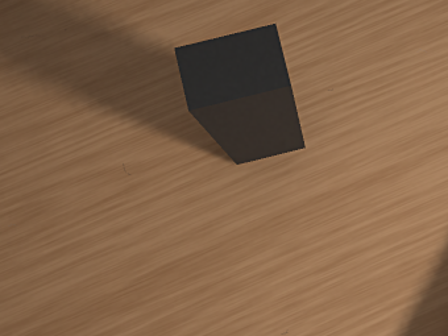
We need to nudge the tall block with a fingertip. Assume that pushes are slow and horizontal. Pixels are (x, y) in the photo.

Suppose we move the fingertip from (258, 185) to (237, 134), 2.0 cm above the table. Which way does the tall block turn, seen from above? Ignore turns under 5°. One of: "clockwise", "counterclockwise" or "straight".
clockwise
